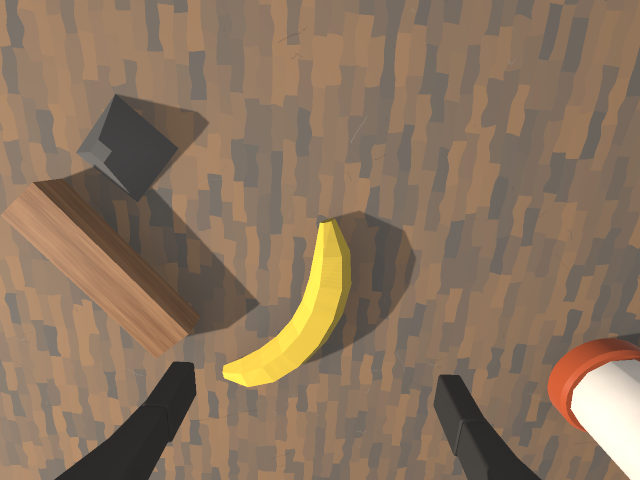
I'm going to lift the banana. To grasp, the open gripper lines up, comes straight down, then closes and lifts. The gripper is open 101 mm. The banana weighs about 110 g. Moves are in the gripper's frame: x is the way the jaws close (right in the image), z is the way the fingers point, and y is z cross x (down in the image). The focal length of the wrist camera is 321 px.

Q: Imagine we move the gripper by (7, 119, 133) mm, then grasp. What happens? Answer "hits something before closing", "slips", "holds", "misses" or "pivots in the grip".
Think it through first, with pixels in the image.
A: Open fingertips: (267, 385) and (376, 391)
Their height above the table: 8 mm
Way in: a finger hits the banana at (256, 383).
Answer: hits something before closing

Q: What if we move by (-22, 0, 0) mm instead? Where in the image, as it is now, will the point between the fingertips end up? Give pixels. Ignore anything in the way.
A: (263, 382)

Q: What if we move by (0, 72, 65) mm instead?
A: (314, 403)

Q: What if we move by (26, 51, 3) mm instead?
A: (365, 470)

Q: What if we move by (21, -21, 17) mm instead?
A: (364, 321)
